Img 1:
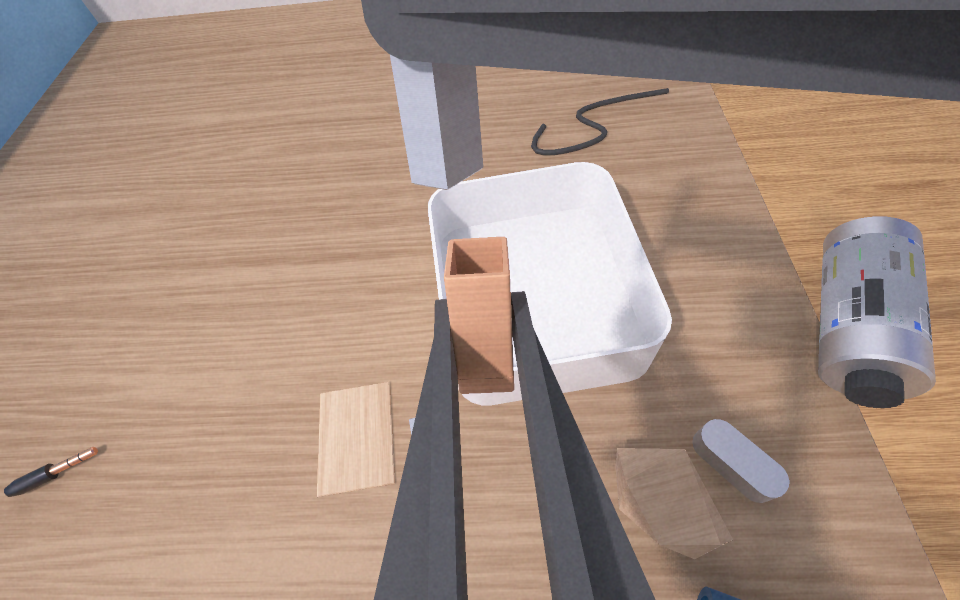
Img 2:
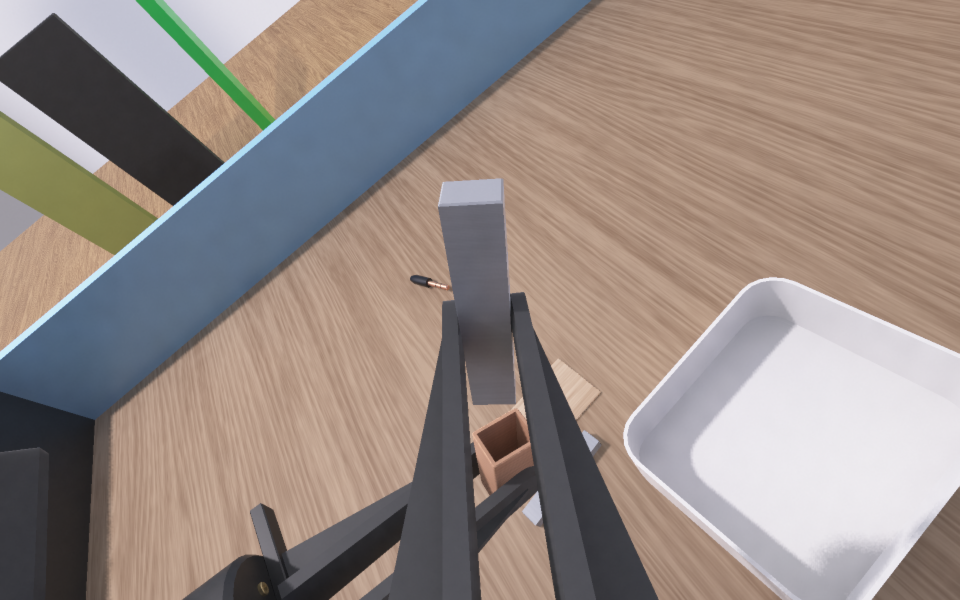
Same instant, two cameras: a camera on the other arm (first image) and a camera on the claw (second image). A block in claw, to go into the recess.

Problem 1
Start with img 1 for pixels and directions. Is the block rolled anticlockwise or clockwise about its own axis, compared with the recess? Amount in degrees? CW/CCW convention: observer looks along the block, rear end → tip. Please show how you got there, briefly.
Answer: Across its tip, its midline runs from (432,174) to (464,179)
Matched to the recess, that would run from (428,178) to (468,175)
So it's rolled about 33° clockwise
So: 33° clockwise
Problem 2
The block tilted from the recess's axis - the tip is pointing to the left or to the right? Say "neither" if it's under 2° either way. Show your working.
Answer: Tip at (448,176)
20 mm back along its center line: (437,88)
If it were straight, that would be at (438,88)
The difference has a component of 0.9 px to the left
At about 4.59 px/mm, that's 0.9 / 4.59 = 0.2 mm
Its rear end leans asin(0.2 / 20) = 1° that way, so its tip points to the right
So: neither
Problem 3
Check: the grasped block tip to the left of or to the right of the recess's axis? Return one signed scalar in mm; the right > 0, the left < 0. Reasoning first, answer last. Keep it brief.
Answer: Tip at (448,176), recess at (477,255)
Gap along the axis ≈ 22.5 mm
Pushed straight in, it lands at (457,256)
Its miss has a component of 19.6 px to the left
Scale that way ≈ 3.7 px/mm
Offset = 19.6 / 3.7 = 5.3 mm
So: -5.3
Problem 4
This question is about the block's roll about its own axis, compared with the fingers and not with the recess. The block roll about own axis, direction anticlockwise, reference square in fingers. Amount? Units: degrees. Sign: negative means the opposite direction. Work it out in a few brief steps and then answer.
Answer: Across its tip, its midline runs from (432,174) to (464,179)
Square in the fingers, that would run from (431,174) to (466,178)
So it's rolled about 7° clockwise
So: -7
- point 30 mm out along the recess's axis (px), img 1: (467,144)
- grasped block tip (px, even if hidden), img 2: (494,392)
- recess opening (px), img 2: (505,435)
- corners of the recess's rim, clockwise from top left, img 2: (476,433), (515,411), (535,437), (495,462)
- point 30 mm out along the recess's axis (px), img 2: (501,390)
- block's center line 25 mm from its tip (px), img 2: (489,347)
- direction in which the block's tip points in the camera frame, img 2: [0.09, 0.72, 0.69]
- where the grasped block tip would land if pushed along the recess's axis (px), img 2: (498,425)
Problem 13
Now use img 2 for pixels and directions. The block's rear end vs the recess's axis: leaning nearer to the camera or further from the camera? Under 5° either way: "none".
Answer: none
